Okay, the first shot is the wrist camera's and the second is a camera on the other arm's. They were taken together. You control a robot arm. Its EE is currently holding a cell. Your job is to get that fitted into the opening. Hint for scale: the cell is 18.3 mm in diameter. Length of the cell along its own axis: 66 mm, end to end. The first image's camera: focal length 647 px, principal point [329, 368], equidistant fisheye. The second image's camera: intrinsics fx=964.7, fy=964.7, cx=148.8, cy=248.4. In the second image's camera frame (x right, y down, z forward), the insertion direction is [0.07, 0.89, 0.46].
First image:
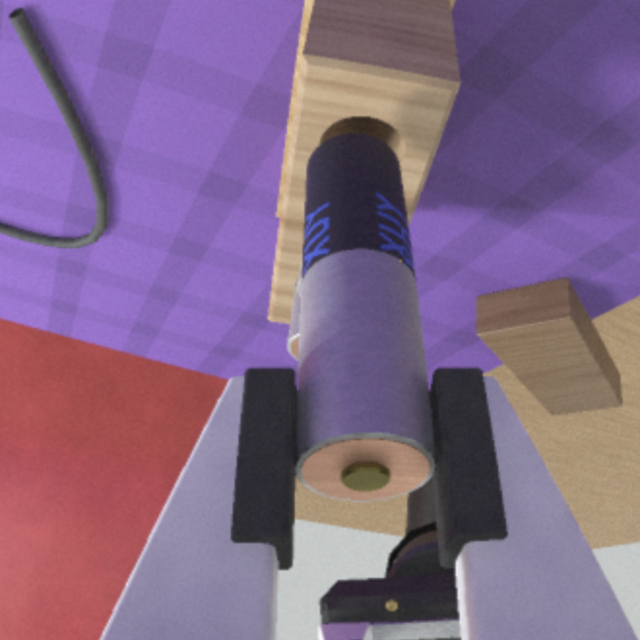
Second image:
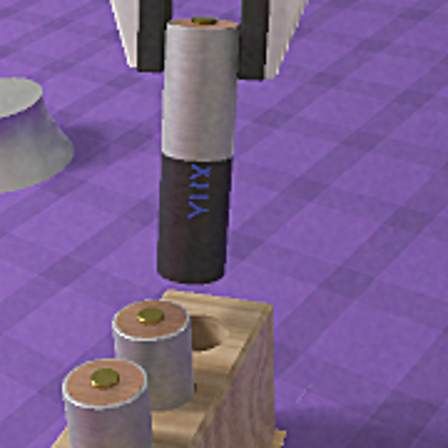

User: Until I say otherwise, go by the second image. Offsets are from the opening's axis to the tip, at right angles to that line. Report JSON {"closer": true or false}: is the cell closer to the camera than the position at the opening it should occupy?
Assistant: {"closer": false}
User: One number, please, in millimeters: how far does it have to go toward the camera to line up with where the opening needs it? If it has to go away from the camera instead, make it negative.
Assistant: +6.9 mm
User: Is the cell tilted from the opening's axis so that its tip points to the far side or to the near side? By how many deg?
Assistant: 6° to the near side
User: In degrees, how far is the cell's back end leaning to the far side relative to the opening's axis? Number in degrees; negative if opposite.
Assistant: 6
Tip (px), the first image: [353, 171]
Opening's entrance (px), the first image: [362, 149]
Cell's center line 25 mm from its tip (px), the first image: [357, 257]
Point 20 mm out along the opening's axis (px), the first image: [357, 215]
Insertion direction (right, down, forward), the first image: [0.08, -0.86, 0.50]
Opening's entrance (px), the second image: [193, 332]
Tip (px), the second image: [190, 272]
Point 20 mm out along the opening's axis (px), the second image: [189, 266]
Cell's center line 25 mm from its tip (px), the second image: [195, 181]
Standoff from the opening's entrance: 14.6 mm
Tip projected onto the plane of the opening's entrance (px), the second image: [193, 319]
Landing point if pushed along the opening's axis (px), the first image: [357, 125]
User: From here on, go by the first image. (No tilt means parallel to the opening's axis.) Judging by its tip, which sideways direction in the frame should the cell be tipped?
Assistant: Right
